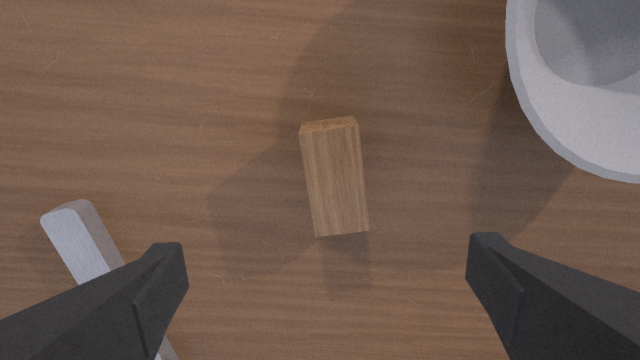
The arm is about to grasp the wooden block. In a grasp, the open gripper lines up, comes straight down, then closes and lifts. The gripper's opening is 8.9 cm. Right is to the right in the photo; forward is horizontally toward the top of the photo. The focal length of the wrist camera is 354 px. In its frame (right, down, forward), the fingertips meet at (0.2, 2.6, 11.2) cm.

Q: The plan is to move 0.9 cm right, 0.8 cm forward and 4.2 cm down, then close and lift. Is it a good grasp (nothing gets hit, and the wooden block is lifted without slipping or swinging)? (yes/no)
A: no

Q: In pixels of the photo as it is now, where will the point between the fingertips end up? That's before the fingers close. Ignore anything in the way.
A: (345, 188)
